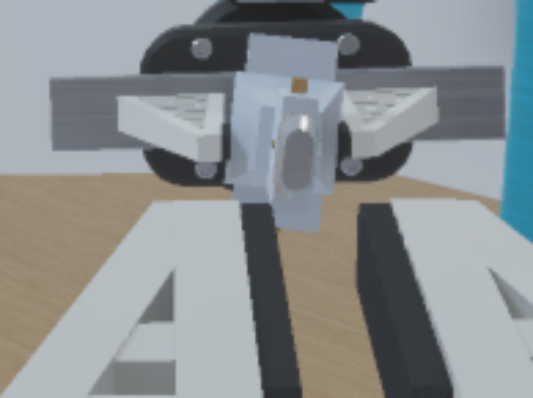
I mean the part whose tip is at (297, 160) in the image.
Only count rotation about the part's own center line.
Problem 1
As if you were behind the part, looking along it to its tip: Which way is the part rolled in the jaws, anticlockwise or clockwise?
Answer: Anticlockwise

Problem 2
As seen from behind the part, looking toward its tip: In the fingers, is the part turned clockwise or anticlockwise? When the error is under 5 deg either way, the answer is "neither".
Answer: Anticlockwise

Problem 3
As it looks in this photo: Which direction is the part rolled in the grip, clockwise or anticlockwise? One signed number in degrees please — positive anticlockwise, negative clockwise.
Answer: -8
